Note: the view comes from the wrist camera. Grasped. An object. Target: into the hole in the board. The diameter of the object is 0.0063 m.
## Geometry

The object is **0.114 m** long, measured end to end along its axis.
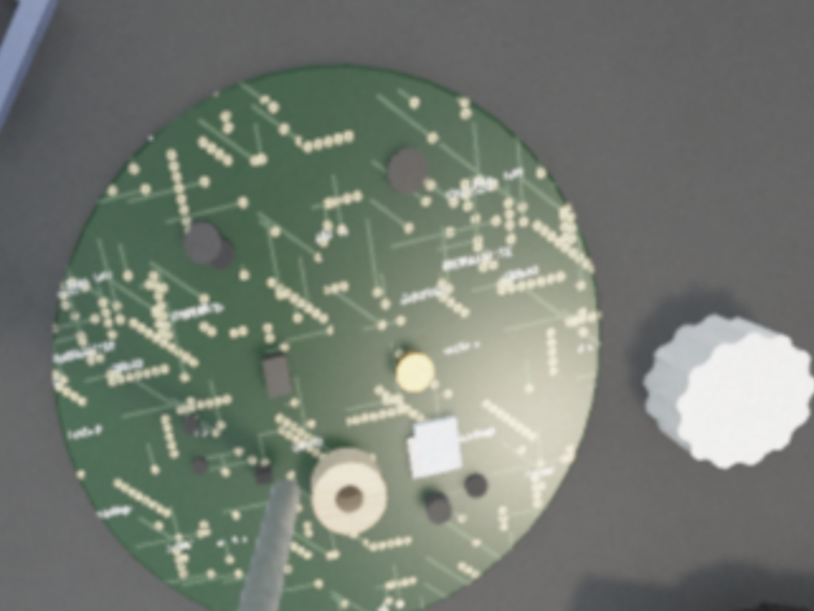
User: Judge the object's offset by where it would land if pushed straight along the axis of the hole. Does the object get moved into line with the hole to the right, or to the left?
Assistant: right
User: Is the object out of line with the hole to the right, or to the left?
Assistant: left
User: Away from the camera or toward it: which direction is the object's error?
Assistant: Toward the camera.
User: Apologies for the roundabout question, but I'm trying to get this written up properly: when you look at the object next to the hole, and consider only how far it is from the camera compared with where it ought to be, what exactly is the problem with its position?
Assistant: It's too close to the camera
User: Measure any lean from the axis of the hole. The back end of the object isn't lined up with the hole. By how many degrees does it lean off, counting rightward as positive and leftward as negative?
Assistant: -4°
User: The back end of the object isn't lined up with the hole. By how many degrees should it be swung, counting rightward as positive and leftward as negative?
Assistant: +4°
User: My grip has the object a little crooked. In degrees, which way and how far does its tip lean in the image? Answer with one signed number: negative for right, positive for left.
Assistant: -4°
